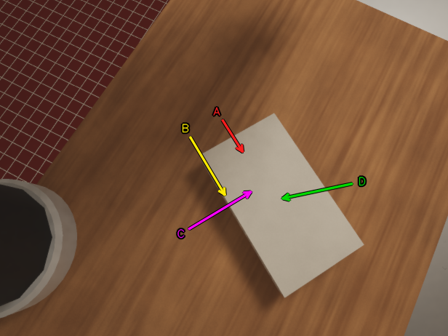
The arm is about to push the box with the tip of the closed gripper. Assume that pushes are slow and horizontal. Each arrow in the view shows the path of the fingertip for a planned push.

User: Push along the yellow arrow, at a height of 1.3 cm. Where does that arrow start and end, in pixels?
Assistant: From (190, 137) to (224, 194)

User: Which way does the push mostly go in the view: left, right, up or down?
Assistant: down

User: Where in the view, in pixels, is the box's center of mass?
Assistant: (276, 200)

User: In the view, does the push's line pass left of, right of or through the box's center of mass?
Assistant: Left of it

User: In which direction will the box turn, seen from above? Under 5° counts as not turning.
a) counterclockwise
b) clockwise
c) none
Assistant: a
